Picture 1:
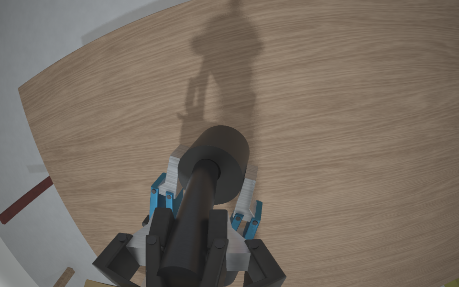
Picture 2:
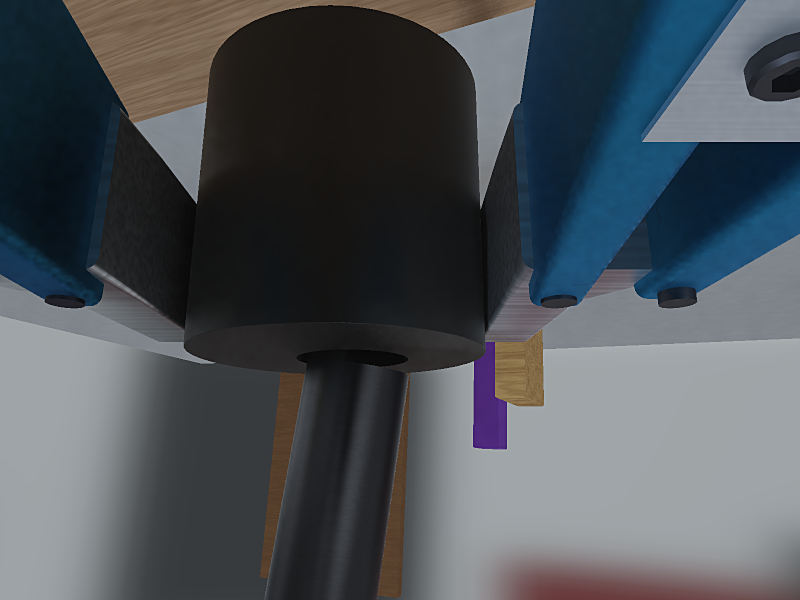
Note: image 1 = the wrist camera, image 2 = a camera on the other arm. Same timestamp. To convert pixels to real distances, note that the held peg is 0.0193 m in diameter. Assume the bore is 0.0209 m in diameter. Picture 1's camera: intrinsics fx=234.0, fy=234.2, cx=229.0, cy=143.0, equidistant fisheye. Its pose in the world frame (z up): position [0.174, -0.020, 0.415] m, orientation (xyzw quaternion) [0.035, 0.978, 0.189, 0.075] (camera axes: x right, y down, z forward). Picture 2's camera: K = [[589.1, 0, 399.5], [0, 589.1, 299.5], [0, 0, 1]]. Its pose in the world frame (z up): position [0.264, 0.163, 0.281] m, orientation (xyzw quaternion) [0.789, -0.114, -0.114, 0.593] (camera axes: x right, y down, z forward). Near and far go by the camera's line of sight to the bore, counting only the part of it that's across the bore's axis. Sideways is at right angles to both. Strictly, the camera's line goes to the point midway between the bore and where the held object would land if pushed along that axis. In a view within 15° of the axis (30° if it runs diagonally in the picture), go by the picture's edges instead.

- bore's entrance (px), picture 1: [207, 171]
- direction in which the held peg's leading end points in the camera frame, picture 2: [0.14, -0.97, 0.21]
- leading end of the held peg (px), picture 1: [205, 170]

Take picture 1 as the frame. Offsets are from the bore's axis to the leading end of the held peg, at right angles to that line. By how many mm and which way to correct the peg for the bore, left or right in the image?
1.2 mm right

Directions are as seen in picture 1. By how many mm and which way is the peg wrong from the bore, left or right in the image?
1.2 mm left
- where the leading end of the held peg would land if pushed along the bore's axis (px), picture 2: [358, 359]

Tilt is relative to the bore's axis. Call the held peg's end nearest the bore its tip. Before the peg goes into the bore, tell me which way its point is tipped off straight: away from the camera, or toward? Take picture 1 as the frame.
Away
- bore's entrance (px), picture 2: [352, 359]
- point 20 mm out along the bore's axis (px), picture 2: [350, 470]
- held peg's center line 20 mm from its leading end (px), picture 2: [340, 477]
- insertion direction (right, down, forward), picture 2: [0.00, -0.97, 0.26]
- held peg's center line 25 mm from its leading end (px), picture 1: [201, 187]
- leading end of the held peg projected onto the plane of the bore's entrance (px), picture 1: [206, 170]
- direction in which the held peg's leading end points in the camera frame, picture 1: [0.02, -0.35, 0.94]
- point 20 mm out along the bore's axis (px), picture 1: [200, 184]
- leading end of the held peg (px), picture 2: [358, 368]

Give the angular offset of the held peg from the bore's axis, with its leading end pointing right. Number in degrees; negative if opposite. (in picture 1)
-7

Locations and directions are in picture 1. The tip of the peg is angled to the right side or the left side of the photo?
It is angled to the left side.

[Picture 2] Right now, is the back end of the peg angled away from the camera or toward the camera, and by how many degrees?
Away from the camera, 3 degrees
